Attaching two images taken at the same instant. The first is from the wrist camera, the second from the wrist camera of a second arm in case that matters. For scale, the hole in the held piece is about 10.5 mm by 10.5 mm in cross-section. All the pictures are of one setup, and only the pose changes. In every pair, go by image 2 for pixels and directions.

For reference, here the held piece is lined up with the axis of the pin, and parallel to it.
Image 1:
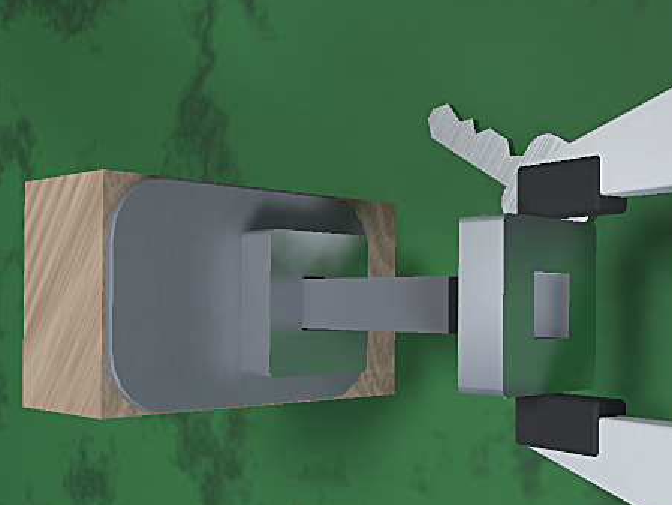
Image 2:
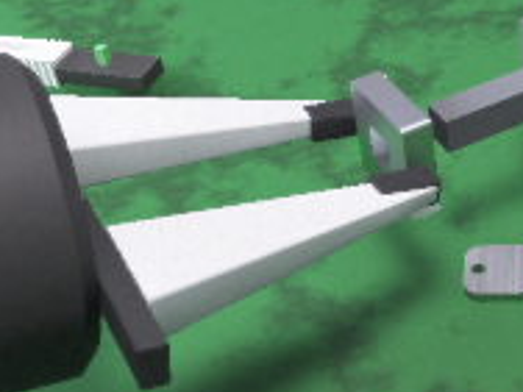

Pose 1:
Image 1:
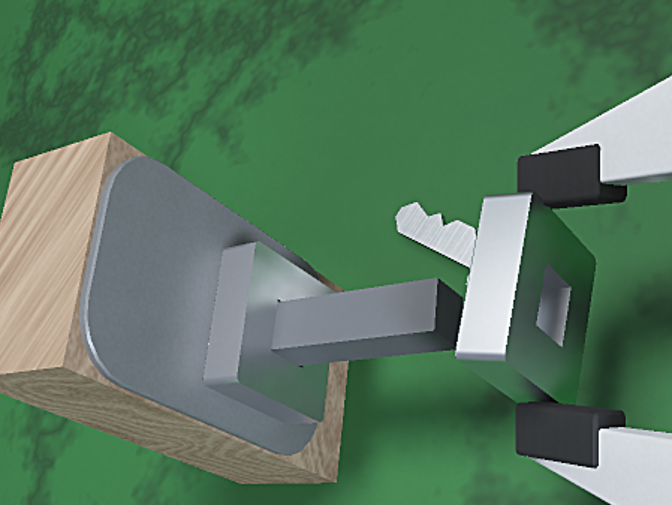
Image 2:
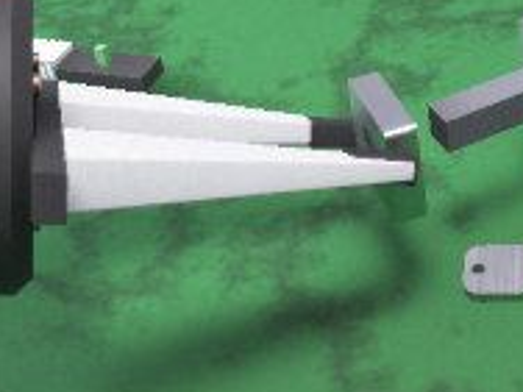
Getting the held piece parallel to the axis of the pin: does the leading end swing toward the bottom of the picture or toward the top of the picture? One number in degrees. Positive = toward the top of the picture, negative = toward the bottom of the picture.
4.2
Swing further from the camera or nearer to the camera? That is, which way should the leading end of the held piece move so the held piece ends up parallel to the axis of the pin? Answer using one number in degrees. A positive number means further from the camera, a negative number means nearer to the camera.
6.0
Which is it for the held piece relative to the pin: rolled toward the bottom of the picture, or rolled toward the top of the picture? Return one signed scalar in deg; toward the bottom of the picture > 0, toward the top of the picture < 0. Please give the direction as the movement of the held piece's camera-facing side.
0.3
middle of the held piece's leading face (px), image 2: (402, 143)
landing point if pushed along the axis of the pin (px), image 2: (438, 128)
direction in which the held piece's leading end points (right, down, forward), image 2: [0.92, -0.31, 0.25]

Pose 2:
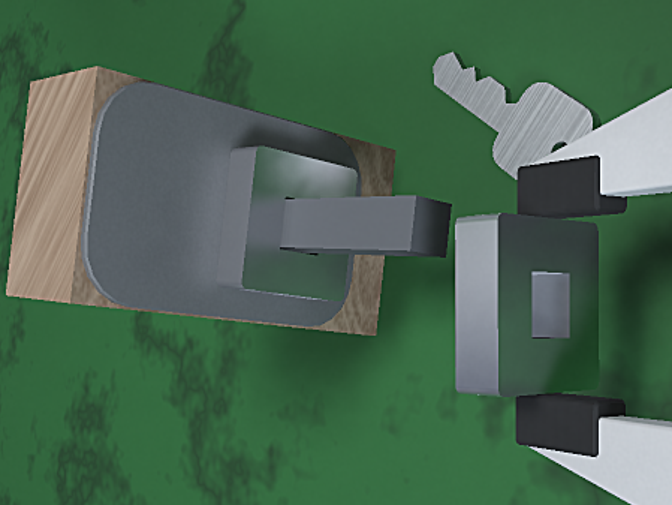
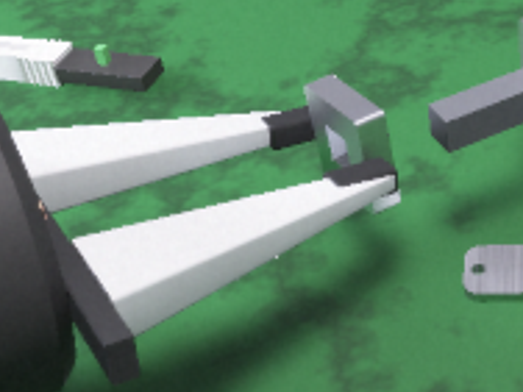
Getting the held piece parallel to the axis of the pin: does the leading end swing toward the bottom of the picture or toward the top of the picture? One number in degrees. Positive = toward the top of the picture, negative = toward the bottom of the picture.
-2.7
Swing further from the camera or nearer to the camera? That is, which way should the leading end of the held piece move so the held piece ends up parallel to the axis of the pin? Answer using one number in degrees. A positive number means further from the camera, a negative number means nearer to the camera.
-3.0
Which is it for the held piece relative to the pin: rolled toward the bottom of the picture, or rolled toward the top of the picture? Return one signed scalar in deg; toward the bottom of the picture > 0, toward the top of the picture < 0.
-4.9
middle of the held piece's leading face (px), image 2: (366, 137)
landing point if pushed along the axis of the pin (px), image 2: (416, 118)
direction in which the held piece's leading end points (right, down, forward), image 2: [0.82, -0.42, 0.38]

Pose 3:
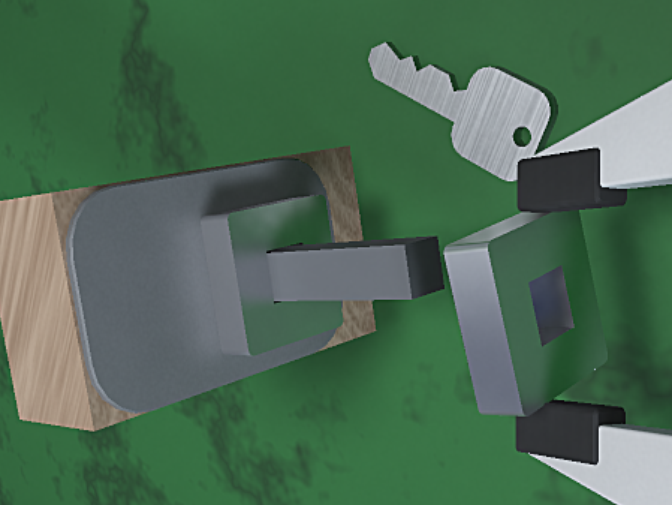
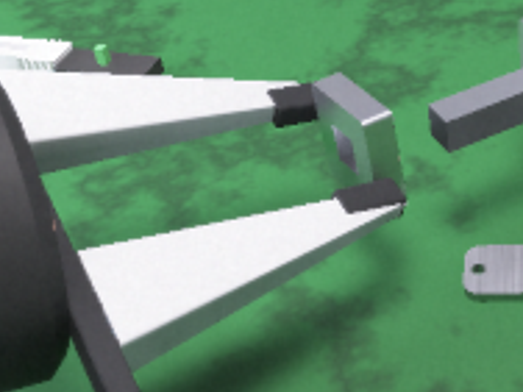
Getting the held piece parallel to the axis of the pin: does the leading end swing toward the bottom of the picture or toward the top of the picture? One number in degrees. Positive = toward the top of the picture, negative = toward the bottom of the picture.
-1.6
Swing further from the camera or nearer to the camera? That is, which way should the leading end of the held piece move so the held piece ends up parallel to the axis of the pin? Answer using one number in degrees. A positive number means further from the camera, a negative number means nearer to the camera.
-2.0
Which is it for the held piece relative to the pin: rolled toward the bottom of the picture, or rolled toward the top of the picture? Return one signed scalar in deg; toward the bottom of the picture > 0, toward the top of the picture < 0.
-4.7
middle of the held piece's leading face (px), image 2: (373, 138)
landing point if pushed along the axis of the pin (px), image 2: (424, 118)
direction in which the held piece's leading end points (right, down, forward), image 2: [0.84, -0.41, 0.37]

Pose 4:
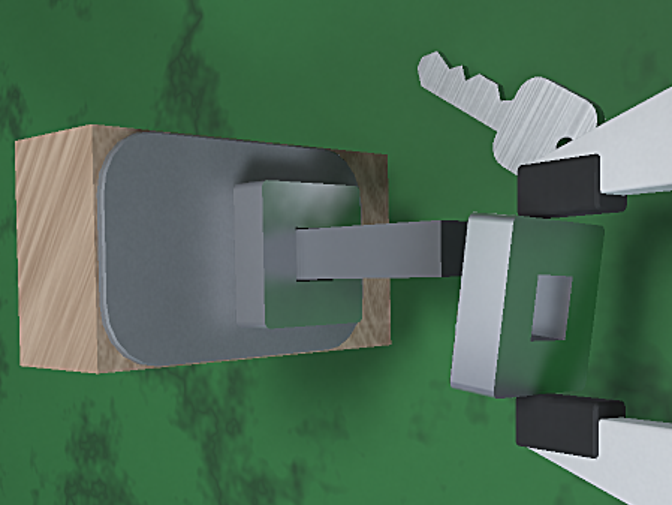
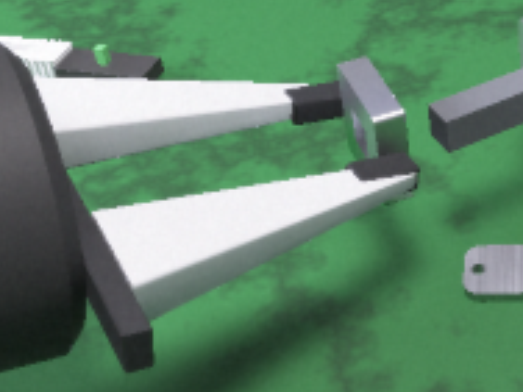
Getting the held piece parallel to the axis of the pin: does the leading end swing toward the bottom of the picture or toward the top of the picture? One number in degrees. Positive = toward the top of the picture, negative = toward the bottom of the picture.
4.4
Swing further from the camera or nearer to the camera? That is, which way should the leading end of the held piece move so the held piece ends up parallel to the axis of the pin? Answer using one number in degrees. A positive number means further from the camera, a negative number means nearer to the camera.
5.7
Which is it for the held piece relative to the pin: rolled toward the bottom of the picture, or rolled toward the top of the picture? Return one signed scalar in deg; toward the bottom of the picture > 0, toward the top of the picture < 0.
2.4
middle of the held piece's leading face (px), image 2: (390, 126)
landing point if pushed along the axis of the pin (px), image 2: (421, 114)
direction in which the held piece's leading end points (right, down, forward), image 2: [0.92, -0.31, 0.26]

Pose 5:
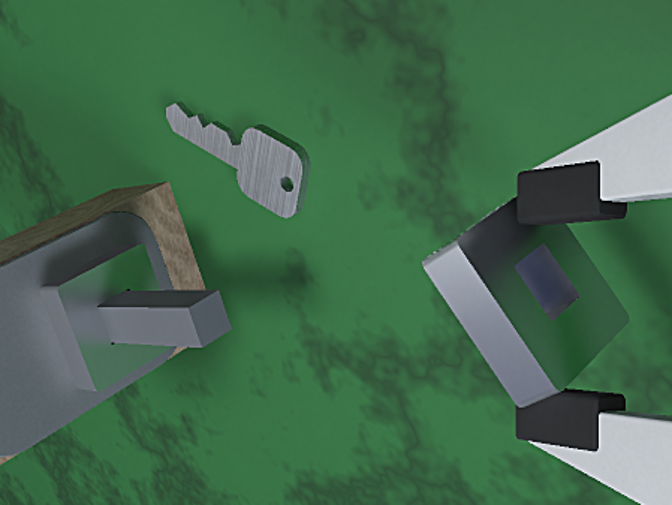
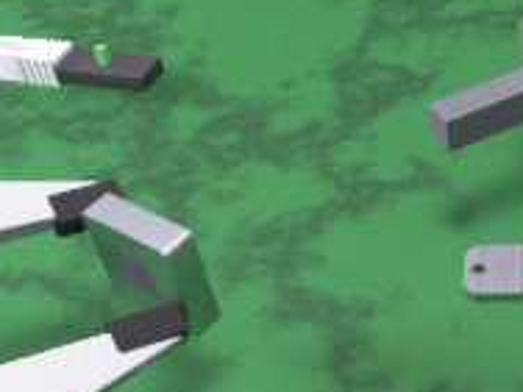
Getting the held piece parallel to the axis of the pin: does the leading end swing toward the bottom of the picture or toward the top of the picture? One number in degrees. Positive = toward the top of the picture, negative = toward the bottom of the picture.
-17.2
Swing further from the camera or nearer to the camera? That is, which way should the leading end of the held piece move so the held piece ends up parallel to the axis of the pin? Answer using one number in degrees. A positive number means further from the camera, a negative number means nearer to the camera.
-17.6
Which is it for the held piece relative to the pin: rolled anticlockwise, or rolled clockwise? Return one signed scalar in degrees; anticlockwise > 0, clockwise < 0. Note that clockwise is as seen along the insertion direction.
-0.7
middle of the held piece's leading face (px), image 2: (165, 254)
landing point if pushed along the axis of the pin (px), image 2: (445, 143)
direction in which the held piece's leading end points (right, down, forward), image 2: [0.57, -0.61, 0.55]
